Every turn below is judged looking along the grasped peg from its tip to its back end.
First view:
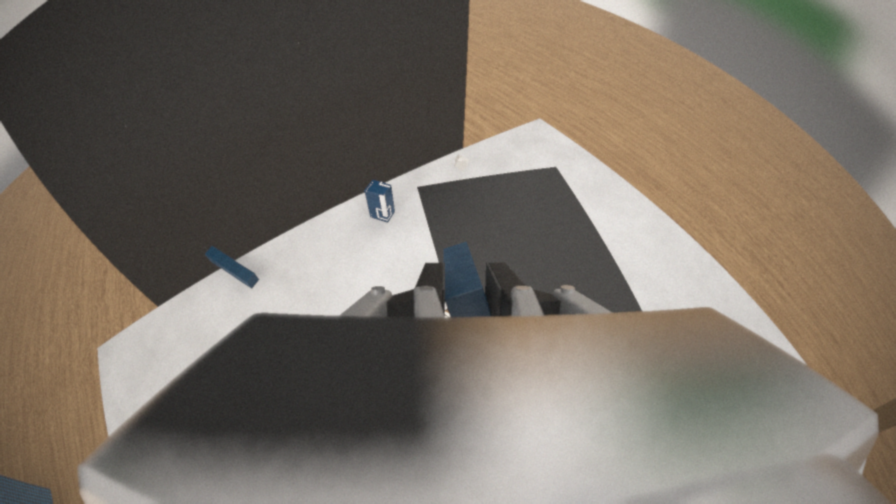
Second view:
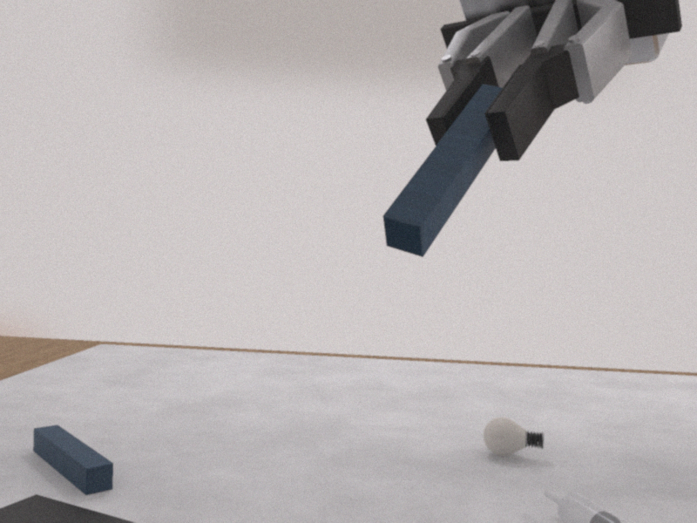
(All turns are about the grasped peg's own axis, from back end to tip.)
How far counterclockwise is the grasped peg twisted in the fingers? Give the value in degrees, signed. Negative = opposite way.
-18

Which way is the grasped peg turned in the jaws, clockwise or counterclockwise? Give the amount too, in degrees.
clockwise, 18 degrees
